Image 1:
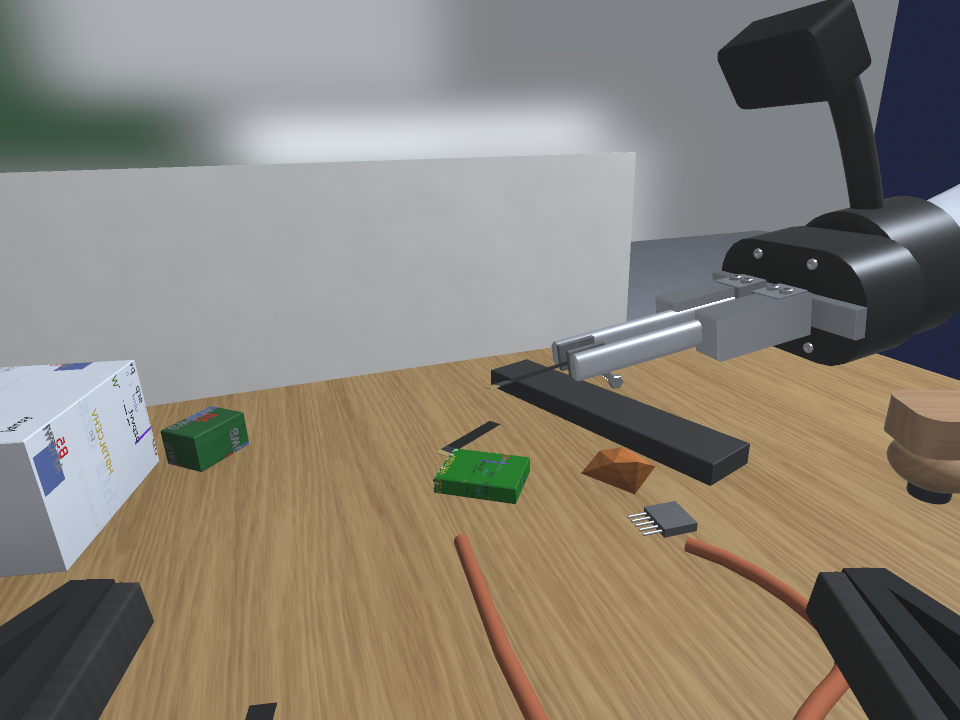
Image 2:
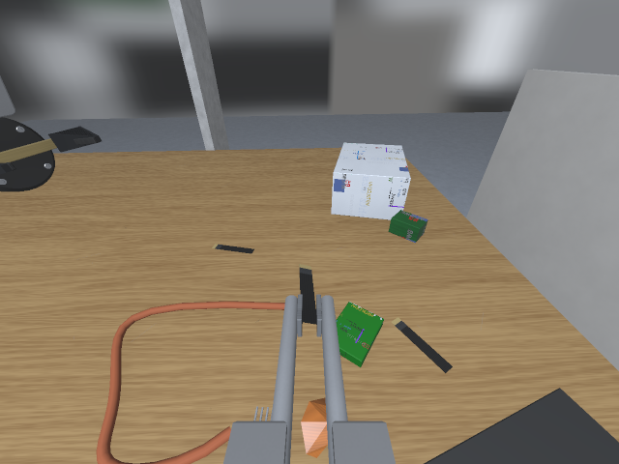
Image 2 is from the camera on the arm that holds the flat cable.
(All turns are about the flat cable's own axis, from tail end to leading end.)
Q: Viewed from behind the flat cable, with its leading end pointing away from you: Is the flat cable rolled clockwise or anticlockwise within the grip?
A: clockwise
